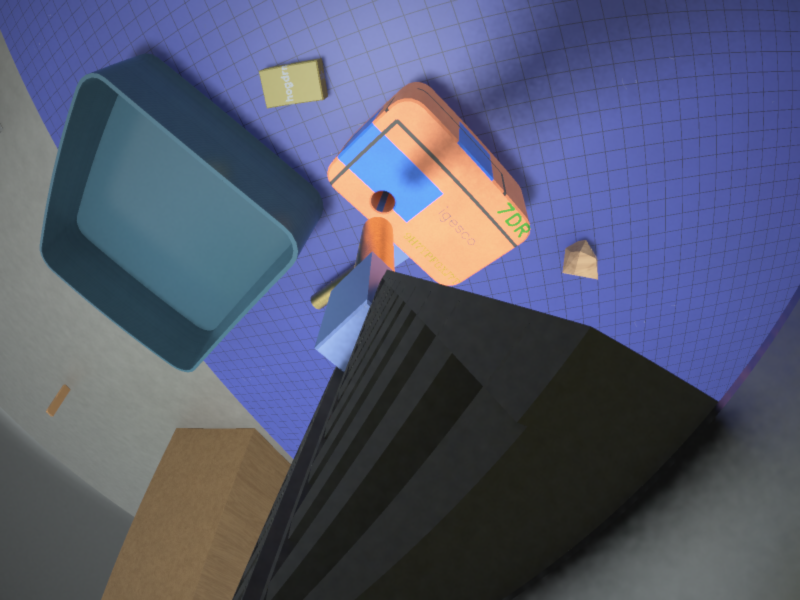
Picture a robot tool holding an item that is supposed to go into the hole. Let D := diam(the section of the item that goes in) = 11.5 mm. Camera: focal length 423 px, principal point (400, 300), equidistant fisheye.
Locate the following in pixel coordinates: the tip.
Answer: (377, 231)
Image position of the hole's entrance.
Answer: (382, 202)
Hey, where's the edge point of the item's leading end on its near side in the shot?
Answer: (382, 217)
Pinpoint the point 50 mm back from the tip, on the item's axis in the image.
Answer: (373, 283)
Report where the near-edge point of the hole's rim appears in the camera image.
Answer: (386, 191)
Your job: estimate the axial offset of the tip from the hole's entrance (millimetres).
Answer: 45.2 mm
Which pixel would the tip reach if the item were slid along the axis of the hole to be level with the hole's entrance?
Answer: (395, 182)
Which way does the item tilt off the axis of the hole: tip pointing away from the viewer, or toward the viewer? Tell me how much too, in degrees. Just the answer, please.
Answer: away, 17°
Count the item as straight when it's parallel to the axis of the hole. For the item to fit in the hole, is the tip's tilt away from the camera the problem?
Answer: Yes
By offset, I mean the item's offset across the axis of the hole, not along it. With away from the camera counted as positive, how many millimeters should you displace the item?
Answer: 12.3 mm
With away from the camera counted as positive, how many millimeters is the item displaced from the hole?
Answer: -12.3 mm
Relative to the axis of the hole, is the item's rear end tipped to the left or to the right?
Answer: right
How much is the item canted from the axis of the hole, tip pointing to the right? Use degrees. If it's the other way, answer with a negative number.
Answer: -4
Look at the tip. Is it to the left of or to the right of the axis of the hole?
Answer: right
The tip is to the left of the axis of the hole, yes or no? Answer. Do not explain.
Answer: no
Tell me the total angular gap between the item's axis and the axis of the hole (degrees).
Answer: 18°
